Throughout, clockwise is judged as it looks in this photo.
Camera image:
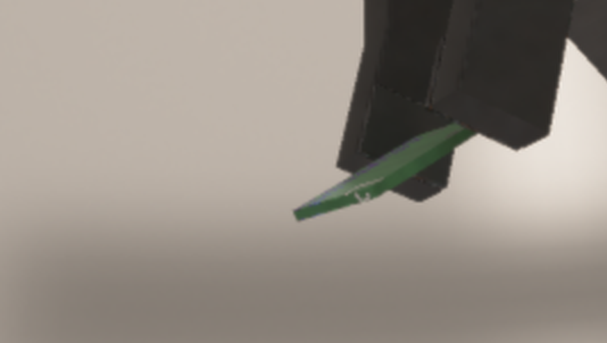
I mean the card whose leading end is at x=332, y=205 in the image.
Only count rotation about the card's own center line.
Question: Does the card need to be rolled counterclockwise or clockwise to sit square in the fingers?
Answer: counterclockwise
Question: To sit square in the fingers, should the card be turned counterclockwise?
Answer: yes
